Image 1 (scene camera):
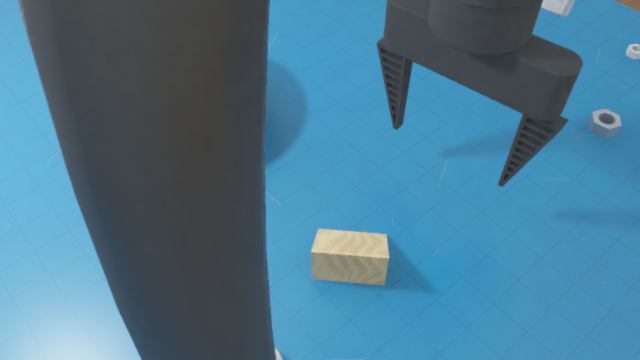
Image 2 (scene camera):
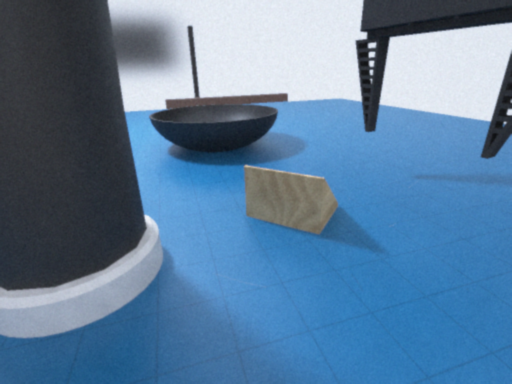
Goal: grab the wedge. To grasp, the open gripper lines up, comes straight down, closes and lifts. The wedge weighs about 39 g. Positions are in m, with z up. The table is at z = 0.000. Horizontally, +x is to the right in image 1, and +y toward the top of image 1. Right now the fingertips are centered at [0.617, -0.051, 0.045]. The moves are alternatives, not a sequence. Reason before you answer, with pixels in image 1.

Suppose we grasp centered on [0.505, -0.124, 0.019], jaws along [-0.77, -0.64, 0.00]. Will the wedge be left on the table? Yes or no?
Open fingertips: [270, 274] and [364, 208]
Their height above the table: 0.019 m
Way in: clear.
The fingers overlap it by 0.011 m from their tips.
They meet a corner or a slope.
That's too steep for friction to hold.
Answer: Yes

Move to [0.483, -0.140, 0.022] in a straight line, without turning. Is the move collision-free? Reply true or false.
Path of the gripper's tip: [448, 153] to [291, 255]
Height above the table: 0.045 m to 0.022 m
After 0.115 m, a finger hits the wedge at [388, 254].
Answer: false
